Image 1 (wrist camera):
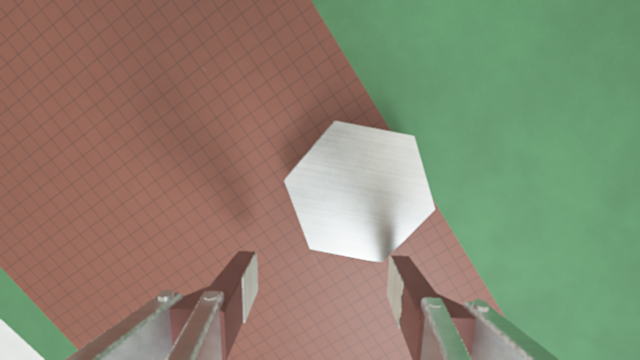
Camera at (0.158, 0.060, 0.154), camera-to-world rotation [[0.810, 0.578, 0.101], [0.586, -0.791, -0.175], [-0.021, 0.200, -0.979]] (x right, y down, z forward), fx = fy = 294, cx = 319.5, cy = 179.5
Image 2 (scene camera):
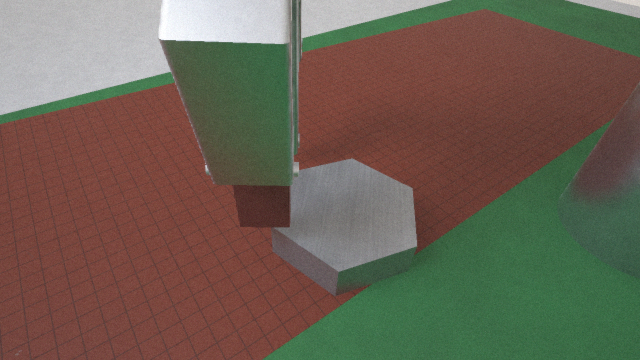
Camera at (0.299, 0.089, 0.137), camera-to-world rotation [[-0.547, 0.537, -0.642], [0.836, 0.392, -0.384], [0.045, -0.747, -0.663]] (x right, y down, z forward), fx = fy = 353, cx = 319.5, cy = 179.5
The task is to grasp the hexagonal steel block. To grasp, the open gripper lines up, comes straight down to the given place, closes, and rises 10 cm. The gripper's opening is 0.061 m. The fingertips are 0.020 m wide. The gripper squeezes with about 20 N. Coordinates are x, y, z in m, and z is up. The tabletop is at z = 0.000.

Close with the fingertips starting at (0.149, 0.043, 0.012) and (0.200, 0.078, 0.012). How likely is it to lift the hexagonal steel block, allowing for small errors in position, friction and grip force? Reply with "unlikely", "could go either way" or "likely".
could go either way
